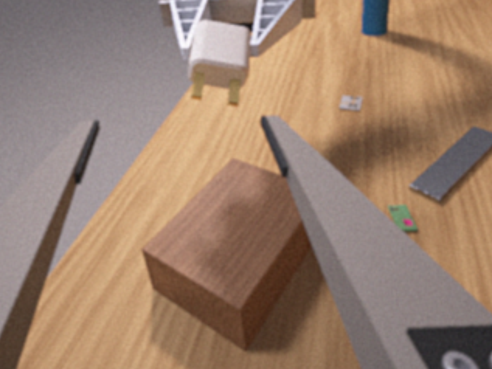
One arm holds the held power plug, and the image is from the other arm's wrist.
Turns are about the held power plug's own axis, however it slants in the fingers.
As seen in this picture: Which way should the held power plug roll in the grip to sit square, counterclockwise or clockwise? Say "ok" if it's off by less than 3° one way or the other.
Counterclockwise
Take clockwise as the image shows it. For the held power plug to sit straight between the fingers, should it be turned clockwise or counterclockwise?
Counterclockwise
